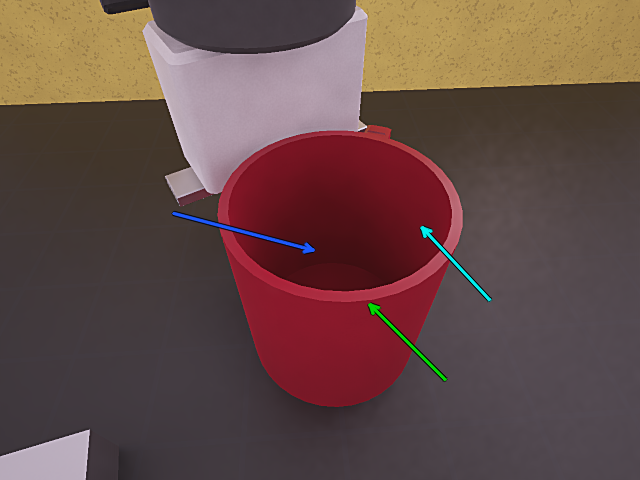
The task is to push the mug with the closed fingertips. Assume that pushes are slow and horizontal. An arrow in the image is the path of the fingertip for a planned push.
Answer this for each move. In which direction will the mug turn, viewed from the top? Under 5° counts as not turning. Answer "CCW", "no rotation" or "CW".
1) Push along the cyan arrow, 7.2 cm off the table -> CCW
